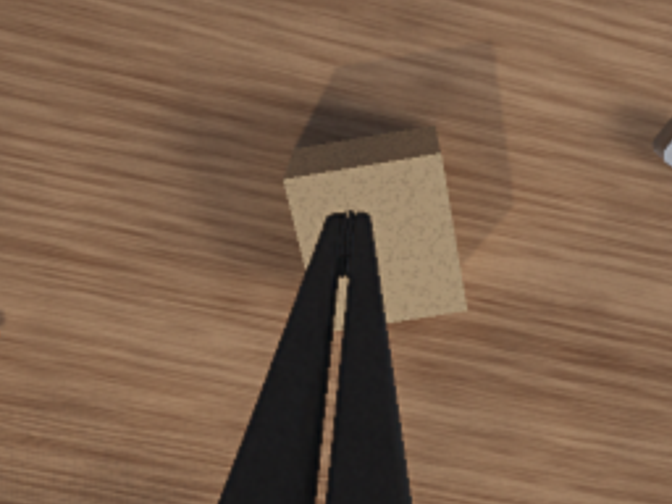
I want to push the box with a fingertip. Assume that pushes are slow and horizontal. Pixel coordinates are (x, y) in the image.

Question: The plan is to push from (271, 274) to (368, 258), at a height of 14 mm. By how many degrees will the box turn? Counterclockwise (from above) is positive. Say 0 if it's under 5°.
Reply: 19
